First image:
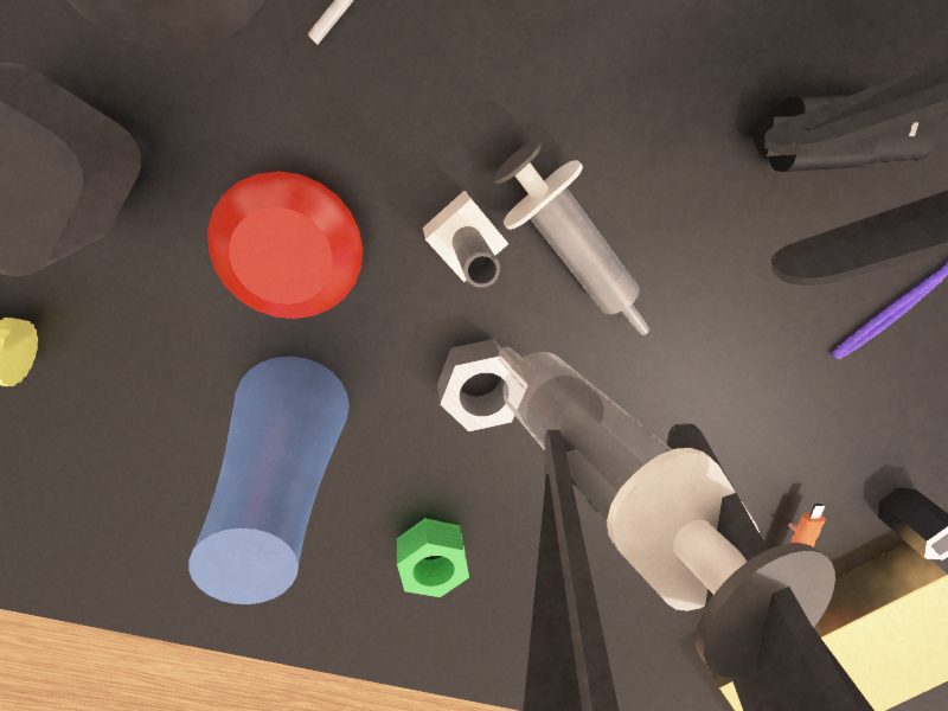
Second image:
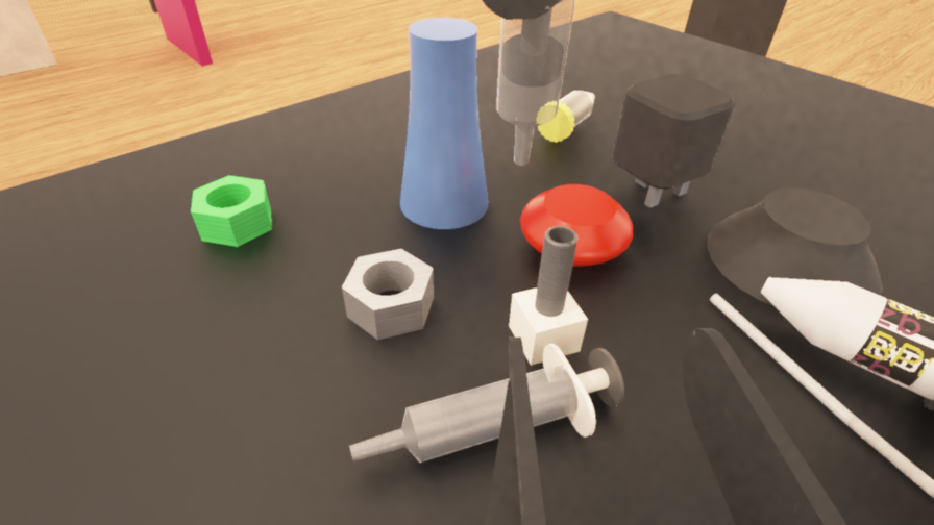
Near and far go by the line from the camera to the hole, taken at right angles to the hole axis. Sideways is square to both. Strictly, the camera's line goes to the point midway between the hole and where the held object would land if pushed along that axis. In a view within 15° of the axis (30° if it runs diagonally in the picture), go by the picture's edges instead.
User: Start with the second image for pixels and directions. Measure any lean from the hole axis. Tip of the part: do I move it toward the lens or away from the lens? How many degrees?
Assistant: Toward the lens, 11°
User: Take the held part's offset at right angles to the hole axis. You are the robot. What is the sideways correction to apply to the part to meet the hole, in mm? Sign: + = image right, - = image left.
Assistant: +15.9 mm
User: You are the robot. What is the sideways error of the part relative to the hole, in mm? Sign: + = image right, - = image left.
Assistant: -15.9 mm
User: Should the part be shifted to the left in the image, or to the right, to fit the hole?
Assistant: It should be shifted to the right.
